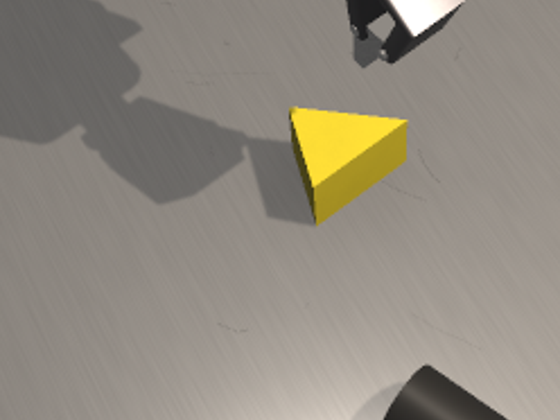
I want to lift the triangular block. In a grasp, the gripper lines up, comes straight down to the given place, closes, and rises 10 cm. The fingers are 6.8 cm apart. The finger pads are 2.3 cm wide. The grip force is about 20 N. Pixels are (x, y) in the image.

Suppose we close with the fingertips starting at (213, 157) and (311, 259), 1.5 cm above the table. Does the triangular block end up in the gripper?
No
